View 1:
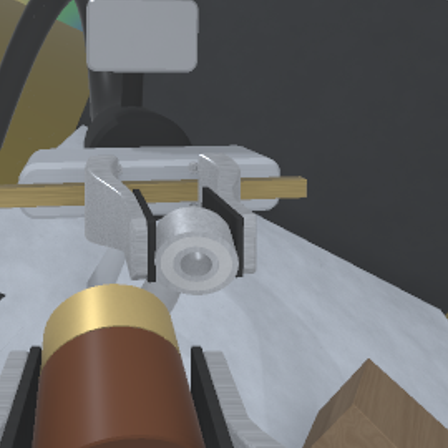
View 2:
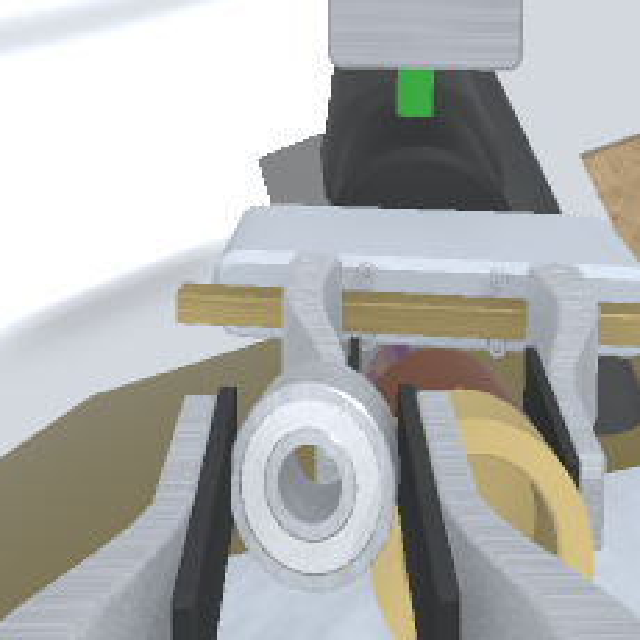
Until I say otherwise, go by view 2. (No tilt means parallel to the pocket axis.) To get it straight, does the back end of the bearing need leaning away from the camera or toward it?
Away from the camera
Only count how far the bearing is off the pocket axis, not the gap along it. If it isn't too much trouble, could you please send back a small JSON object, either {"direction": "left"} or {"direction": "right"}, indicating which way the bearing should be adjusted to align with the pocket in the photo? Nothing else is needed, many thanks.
{"direction": "right"}
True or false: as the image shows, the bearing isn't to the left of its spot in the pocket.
False
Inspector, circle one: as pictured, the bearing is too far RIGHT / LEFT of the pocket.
Left
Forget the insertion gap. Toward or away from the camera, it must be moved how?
Away from the camera
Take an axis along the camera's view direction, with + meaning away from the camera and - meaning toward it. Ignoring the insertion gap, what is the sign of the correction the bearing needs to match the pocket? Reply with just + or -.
+
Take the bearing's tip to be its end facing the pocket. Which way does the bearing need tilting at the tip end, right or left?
Left
